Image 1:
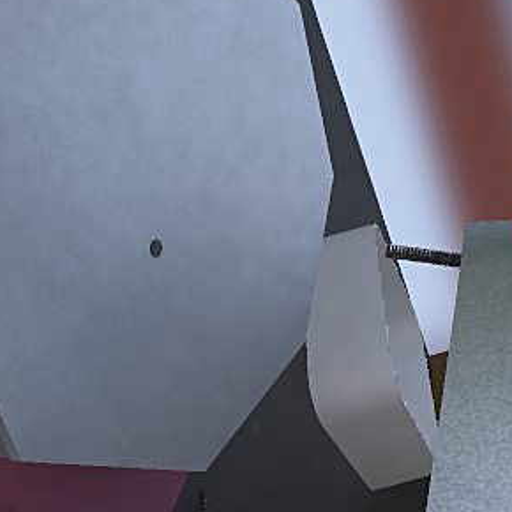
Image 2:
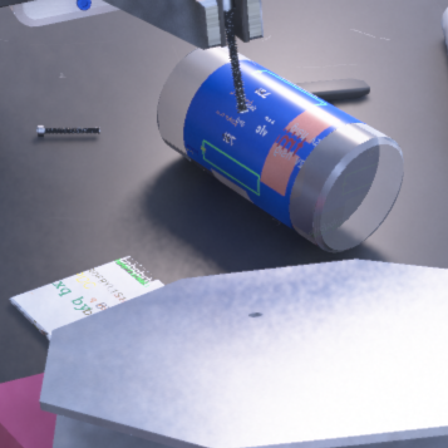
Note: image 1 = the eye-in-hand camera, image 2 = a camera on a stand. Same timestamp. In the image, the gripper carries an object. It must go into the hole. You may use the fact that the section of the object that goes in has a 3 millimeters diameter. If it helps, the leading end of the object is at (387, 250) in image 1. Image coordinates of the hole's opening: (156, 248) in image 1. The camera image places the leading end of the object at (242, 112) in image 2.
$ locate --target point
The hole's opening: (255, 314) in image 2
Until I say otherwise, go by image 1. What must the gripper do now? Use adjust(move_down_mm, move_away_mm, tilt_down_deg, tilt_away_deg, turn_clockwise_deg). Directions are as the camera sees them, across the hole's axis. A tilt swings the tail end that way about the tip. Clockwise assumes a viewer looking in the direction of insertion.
adjust(0.3, 0.6, -6, 1, 0)
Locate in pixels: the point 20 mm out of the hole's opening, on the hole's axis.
(238, 249)
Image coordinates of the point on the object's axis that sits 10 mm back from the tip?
(434, 257)
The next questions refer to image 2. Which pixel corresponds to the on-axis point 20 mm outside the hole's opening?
(250, 242)
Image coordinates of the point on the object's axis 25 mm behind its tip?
(225, 7)
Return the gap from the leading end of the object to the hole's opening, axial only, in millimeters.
53.2 mm
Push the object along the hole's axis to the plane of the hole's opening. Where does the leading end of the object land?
(257, 314)
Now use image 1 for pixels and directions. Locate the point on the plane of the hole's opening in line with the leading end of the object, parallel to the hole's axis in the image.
(154, 247)
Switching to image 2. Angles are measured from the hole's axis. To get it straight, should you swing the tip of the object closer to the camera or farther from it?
farther
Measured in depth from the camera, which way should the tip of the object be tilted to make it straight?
Away from the camera
